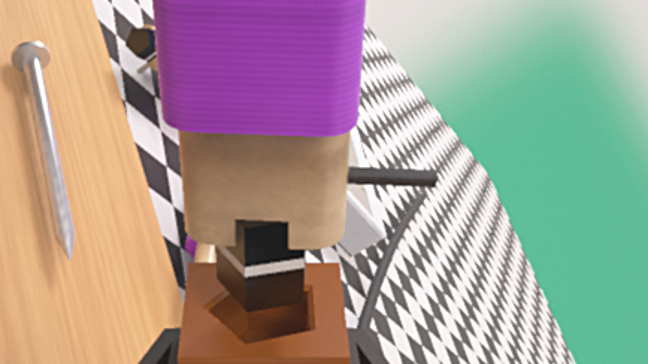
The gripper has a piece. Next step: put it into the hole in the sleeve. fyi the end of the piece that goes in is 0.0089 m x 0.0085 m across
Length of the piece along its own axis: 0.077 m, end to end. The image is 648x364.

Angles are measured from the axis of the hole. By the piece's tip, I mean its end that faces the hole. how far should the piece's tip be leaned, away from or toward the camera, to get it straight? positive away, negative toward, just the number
-4°
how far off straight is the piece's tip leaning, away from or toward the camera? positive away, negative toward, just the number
+4°
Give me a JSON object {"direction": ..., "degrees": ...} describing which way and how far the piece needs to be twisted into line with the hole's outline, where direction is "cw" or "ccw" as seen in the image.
{"direction": "ccw", "degrees": 5}
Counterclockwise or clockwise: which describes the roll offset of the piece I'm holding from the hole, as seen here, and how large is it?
Clockwise, 5°.
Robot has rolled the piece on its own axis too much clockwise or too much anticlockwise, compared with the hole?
clockwise
